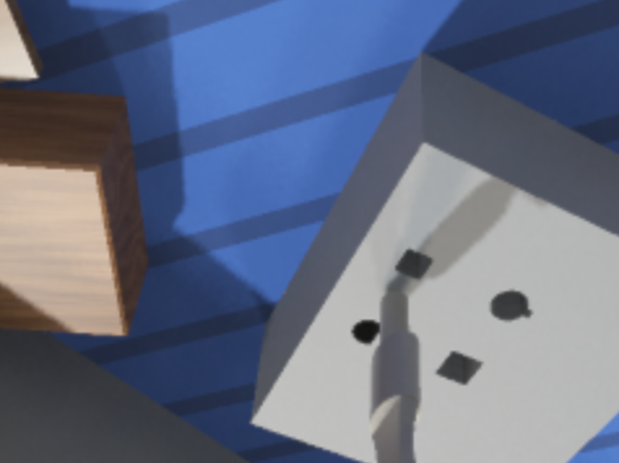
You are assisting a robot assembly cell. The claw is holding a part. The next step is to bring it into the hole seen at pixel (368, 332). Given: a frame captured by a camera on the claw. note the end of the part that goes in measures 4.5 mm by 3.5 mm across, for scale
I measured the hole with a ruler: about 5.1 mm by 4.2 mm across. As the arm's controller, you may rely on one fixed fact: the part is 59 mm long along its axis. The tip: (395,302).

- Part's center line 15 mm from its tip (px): (395,372)
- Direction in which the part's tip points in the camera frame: [0.01, -0.75, 0.67]
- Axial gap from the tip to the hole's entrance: 1.4 mm
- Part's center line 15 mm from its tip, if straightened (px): (395,372)
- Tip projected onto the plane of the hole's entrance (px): (395,296)
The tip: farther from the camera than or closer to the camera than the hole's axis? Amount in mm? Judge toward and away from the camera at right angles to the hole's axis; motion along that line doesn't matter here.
7.2 mm closer
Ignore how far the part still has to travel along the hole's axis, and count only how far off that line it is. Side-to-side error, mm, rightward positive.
4.1 mm
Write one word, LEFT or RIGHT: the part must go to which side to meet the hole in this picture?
LEFT
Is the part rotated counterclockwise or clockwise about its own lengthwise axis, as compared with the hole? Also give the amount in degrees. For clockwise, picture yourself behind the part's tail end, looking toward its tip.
Unclear from this view: somewhere between 20° clockwise and 9° counterclockwise. A closer look or another angle would help.
